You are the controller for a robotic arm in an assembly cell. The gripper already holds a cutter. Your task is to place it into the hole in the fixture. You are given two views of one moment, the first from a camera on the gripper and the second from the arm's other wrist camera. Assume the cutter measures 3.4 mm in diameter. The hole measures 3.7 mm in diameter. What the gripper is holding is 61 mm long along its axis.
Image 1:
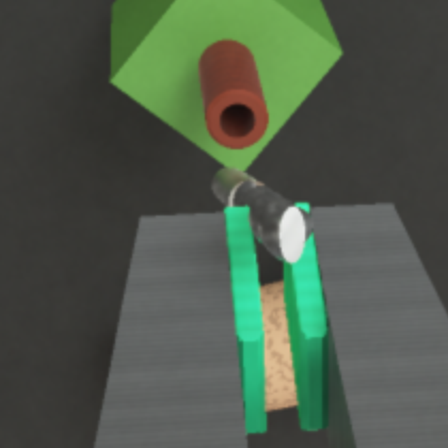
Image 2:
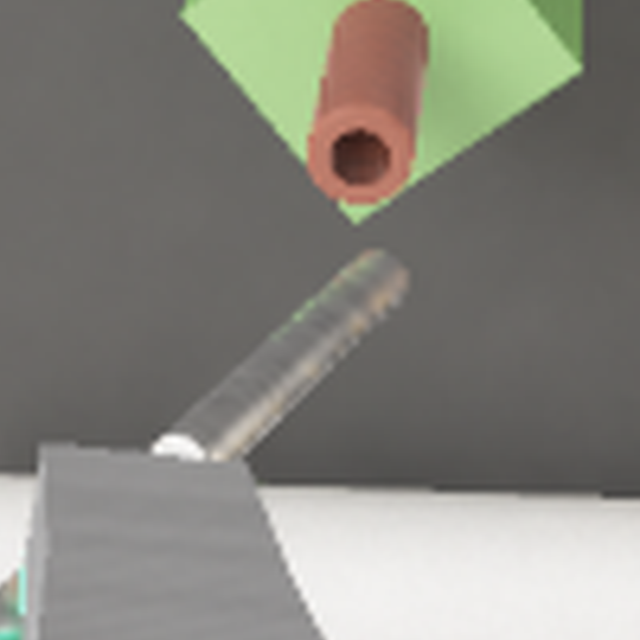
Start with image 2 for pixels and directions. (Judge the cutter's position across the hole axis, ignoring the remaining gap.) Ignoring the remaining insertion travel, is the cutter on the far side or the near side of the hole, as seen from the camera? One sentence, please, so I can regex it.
It is on the far side.
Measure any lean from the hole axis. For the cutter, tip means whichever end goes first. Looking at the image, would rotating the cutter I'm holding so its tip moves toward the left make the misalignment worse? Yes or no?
No
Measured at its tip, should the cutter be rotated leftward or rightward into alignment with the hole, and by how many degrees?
Leftward, 18°
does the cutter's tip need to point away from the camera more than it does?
no
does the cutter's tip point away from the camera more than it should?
yes
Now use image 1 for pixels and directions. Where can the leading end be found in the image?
(229, 184)
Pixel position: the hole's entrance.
(237, 120)
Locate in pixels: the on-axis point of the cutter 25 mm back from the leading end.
(248, 199)
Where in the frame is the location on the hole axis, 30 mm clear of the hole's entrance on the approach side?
(259, 232)
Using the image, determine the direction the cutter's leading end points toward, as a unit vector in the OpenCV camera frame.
[-0.09, -0.05, 0.99]
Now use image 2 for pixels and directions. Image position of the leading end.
(381, 276)
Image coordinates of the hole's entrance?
(359, 158)
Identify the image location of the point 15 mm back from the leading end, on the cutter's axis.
(277, 375)
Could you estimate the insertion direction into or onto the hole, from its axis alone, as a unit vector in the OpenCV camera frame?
[0.14, -0.51, 0.85]
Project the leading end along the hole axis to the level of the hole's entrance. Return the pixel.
(394, 190)
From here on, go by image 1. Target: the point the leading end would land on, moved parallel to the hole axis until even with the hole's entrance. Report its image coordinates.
(222, 144)
